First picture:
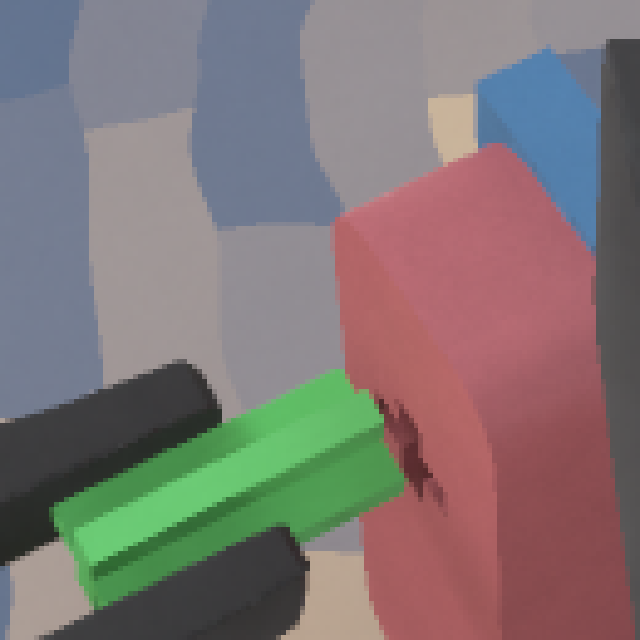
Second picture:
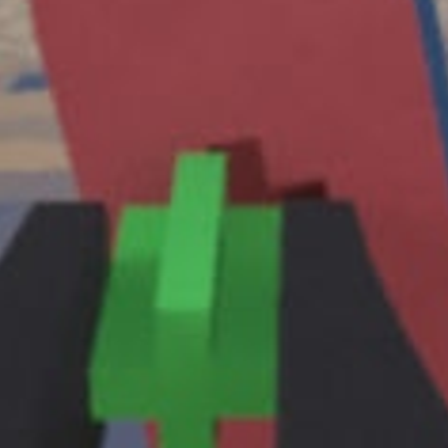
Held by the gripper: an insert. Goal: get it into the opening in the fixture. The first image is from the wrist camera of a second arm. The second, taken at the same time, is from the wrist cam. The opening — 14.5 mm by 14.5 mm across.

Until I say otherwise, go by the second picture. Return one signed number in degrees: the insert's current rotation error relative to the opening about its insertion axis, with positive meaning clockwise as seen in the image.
12
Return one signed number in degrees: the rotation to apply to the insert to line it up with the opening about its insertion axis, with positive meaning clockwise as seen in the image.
-12
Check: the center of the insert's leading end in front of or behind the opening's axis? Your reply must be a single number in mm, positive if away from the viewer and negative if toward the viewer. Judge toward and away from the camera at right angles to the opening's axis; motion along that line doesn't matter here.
0
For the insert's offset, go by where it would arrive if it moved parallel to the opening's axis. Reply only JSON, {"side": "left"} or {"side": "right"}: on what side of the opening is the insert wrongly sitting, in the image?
{"side": "left"}
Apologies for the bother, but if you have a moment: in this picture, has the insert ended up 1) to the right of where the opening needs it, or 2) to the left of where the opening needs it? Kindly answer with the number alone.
2
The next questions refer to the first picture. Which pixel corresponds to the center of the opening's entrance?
[410, 452]
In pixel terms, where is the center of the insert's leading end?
[371, 430]
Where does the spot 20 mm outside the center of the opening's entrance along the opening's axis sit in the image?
[237, 539]
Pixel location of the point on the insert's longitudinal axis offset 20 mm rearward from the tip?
[197, 515]
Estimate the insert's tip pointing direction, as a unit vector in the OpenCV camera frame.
[0.87, -0.42, 0.25]
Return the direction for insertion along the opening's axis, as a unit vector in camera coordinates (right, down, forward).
[0.87, -0.42, 0.25]
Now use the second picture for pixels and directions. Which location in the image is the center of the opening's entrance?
[250, 216]
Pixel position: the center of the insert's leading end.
[203, 227]
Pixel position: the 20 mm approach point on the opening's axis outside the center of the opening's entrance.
[245, 309]
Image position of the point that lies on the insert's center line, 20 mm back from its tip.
[193, 321]
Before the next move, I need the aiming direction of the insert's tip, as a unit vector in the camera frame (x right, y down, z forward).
[-0.01, -0.43, 0.90]
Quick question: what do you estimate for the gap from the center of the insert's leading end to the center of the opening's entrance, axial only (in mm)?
2
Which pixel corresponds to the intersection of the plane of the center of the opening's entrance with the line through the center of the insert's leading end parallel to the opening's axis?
[205, 217]
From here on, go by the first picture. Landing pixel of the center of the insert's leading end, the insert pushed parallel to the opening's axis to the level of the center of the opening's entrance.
[391, 420]
